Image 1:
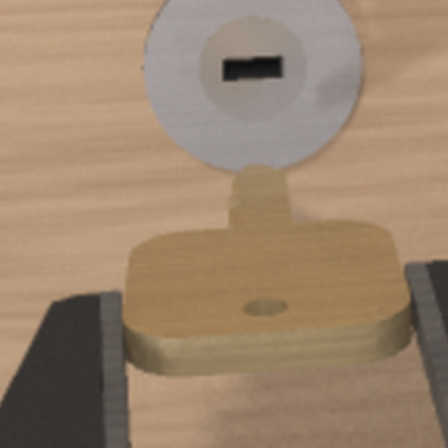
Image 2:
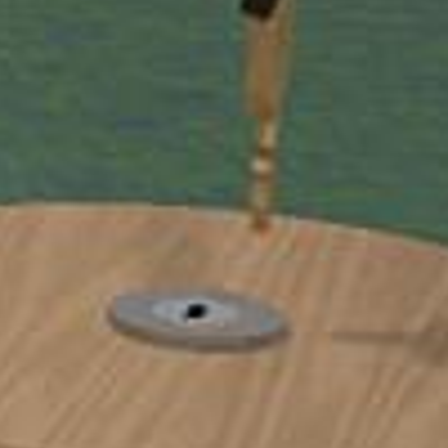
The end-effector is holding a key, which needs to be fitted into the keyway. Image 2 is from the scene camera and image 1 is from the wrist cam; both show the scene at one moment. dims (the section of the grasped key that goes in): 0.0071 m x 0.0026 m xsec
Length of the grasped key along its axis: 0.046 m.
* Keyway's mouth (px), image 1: (252, 68)
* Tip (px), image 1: (253, 175)
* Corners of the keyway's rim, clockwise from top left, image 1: (221, 58), (282, 55), (283, 77), (222, 81)
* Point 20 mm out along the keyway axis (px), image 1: (267, 120)
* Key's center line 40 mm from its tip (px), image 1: (266, 321)
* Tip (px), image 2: (259, 231)
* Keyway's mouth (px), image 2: (196, 312)
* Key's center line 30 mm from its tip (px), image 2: (271, 34)
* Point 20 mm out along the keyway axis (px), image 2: (208, 183)
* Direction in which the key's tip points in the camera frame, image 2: [0.00, 0.94, 0.35]
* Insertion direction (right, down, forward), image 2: [-0.04, 0.95, 0.31]
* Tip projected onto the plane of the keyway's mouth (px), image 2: (251, 321)
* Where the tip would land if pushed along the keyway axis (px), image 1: (244, 136)
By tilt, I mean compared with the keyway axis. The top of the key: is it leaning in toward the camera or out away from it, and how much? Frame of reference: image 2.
In toward the camera, 3 degrees
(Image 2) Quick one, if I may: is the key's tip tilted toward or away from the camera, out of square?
Away
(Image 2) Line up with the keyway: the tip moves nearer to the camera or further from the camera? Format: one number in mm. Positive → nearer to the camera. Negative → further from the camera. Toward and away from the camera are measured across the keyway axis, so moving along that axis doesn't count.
-3
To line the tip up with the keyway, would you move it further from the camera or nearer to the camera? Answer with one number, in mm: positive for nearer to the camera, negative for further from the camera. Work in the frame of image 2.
-3
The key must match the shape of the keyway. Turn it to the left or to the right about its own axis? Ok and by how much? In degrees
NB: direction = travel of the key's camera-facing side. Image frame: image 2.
Left, 2 degrees
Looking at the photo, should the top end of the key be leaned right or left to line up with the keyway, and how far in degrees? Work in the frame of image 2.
Right, 2°
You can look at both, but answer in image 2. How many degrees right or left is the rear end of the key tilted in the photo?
2° left.
